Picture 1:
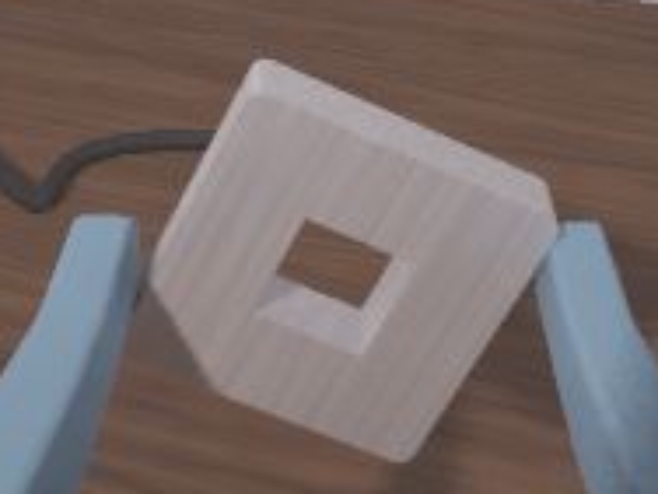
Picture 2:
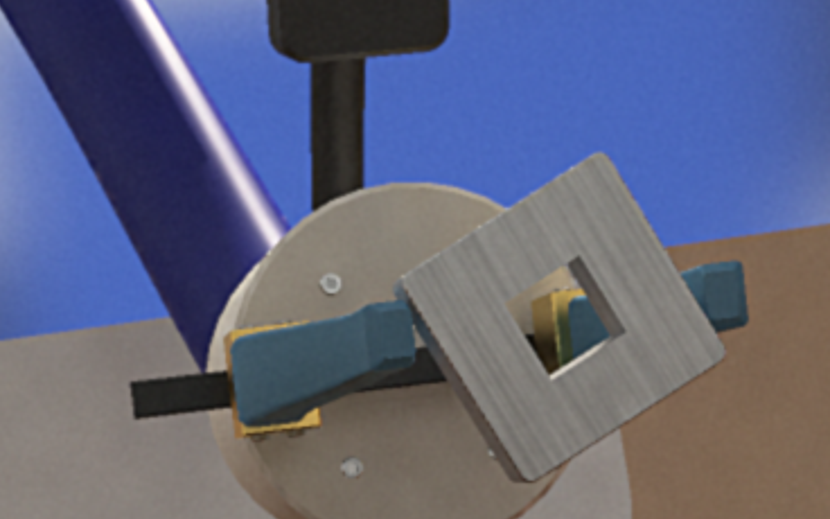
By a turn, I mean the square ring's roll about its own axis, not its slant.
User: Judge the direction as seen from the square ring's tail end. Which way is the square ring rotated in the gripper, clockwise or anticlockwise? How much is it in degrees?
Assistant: clockwise, 25.6 deg
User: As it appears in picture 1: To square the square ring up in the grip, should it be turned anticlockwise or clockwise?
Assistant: anticlockwise
